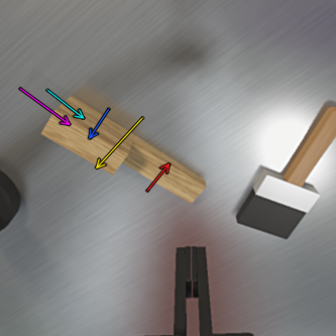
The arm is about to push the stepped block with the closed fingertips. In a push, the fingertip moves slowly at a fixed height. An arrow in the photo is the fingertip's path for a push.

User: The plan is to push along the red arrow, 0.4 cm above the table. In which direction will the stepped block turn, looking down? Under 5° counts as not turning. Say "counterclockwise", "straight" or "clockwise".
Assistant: counterclockwise
